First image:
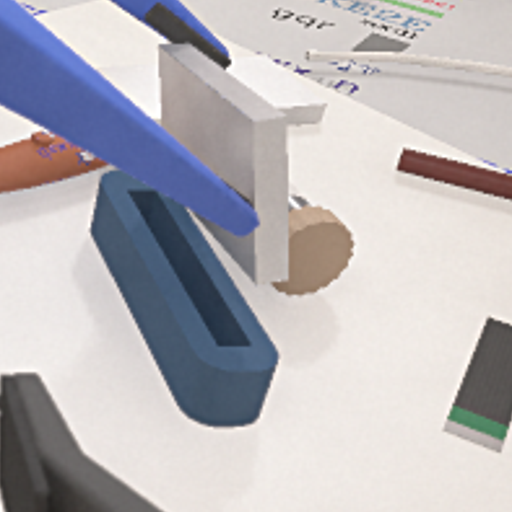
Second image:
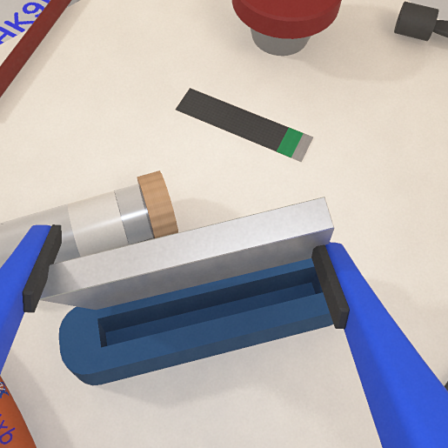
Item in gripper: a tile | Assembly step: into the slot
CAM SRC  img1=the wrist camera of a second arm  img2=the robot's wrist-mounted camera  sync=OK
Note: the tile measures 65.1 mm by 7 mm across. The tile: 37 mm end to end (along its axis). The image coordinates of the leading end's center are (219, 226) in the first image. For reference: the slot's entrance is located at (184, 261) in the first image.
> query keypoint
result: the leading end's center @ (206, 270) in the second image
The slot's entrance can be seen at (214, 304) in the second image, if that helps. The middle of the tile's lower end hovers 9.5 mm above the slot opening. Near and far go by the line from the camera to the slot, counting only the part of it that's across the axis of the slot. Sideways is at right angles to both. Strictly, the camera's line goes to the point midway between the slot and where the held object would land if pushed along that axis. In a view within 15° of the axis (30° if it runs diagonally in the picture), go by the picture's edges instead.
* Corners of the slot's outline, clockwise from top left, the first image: (126, 190), (155, 190), (252, 345), (218, 346)
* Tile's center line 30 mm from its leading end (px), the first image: (216, 106)
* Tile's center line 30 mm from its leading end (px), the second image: (186, 253)
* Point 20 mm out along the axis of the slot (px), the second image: (215, 280)
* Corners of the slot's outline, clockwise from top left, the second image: (97, 318), (319, 265), (329, 290), (101, 347)
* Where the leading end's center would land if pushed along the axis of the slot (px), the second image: (206, 281)
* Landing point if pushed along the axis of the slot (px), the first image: (210, 258)

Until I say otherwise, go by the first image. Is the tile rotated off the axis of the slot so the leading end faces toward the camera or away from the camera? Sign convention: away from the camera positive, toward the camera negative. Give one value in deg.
-5

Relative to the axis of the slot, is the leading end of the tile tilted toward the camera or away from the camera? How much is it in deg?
Toward, 5°

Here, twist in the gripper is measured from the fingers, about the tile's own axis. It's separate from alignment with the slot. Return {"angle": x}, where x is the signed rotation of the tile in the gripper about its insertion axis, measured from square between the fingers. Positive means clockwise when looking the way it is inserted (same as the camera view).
{"angle": -15}

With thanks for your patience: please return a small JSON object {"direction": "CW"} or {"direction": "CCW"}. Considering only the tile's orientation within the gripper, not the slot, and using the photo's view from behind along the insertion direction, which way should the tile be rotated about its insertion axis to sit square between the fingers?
{"direction": "CW"}

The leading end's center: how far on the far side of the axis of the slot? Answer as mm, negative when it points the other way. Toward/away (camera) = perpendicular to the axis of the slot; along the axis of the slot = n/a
3.9

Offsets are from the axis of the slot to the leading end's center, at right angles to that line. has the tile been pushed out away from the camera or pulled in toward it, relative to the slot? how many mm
pushed out away from the camera, 3.9 mm

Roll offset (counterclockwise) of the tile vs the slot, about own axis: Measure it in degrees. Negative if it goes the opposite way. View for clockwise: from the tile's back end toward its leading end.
-3

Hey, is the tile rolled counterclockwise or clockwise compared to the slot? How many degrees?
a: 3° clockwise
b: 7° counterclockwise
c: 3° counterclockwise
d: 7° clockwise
a
